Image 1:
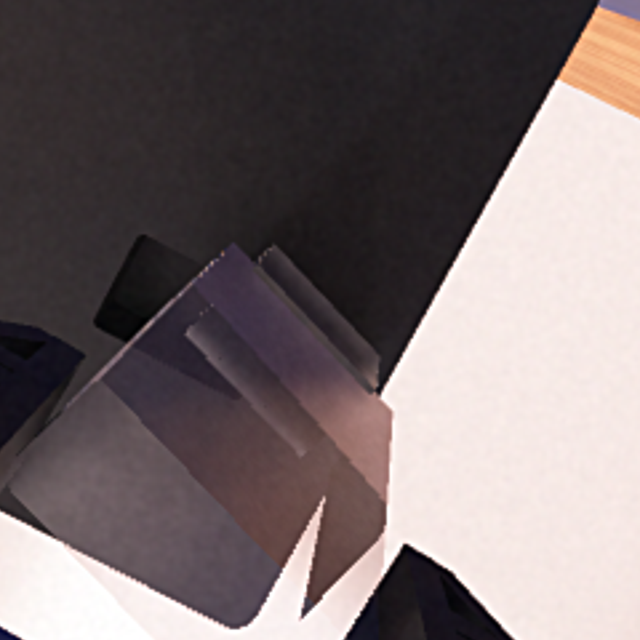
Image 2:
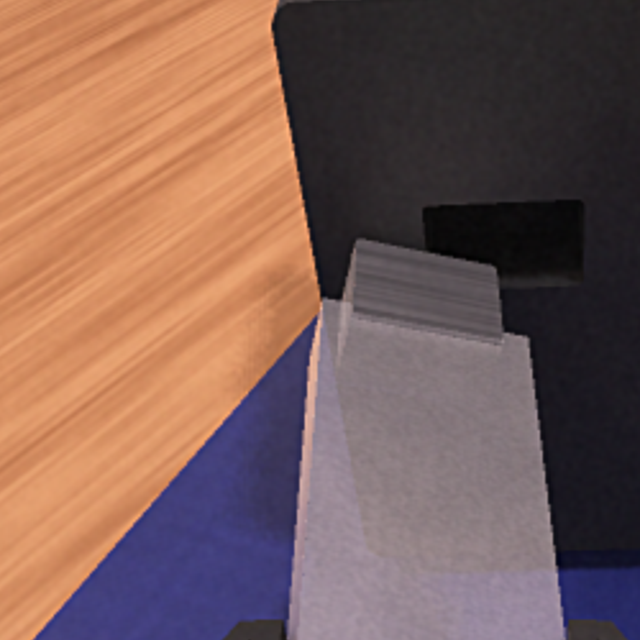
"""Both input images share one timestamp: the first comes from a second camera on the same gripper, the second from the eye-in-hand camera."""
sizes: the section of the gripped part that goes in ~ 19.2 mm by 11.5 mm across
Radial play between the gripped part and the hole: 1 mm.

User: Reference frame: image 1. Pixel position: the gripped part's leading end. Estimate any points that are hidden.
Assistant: (294,329)
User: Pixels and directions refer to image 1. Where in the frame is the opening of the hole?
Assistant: (189,317)
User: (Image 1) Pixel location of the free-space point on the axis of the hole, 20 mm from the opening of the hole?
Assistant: (165,360)
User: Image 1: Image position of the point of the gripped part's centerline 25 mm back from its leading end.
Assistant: (271,381)
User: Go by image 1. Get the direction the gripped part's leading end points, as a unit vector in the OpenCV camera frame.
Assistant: [0.05, -0.08, 1.00]
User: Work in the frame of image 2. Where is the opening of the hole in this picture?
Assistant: (504,246)
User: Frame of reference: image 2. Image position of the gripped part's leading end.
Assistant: (417,285)
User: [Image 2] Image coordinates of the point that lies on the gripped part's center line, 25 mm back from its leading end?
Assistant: (419,405)
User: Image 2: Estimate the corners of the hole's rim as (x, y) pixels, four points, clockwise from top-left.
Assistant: (421,206), (584,199), (583,285), (430,291)
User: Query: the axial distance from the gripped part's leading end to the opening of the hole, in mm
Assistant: 0.7 mm
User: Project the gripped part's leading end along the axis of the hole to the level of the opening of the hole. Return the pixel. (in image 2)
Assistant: (417,282)
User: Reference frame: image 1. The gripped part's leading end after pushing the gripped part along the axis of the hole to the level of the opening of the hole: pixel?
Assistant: (294,328)
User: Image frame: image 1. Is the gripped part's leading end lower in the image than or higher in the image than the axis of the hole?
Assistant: Lower
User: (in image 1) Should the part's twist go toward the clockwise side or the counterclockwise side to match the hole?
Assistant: counterclockwise
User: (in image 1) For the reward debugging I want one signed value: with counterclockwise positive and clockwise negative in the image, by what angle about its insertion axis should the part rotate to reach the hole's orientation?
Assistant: 18.4°
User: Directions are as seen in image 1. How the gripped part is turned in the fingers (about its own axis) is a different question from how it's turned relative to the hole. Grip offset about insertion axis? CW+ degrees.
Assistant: +15.5°
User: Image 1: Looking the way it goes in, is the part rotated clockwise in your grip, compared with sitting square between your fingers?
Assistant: Yes
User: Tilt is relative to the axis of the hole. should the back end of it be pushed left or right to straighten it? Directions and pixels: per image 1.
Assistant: right
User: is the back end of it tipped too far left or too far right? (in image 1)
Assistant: left
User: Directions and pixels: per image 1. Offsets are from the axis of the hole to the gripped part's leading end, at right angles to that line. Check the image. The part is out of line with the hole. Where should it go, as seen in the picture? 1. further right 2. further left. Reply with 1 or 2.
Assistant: 2
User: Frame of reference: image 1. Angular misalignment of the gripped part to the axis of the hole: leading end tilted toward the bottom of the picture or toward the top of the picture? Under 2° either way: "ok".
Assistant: ok
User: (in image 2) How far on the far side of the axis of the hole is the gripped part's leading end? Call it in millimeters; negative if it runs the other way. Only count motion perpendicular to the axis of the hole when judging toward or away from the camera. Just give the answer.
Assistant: 6.2
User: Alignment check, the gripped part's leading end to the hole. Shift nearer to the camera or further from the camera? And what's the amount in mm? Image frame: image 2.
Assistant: Nearer, 6.2 mm
